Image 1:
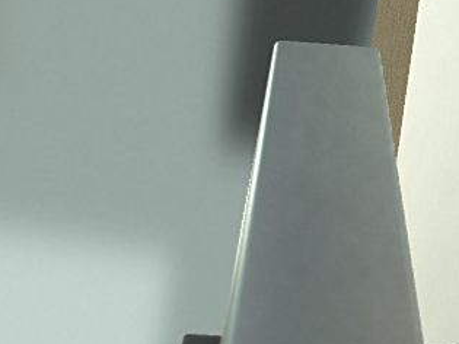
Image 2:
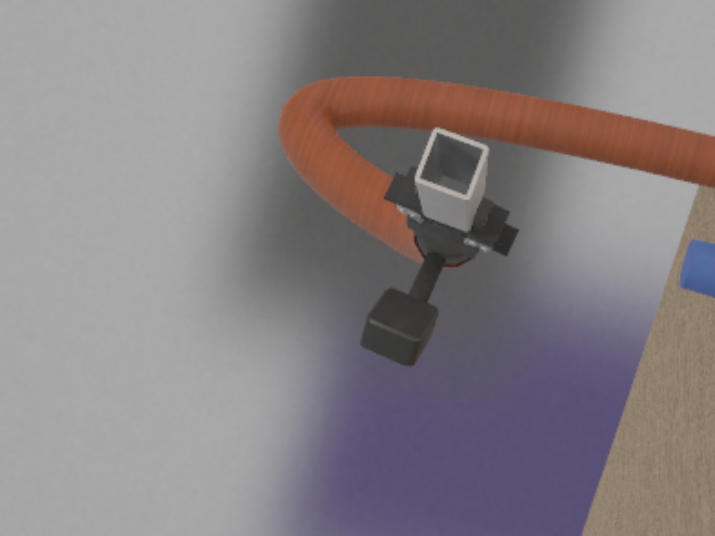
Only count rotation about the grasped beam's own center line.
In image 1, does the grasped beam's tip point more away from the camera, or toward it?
away

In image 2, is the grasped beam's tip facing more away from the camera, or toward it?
toward

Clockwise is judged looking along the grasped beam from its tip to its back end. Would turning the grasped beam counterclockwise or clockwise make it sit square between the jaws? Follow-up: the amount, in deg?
5° clockwise
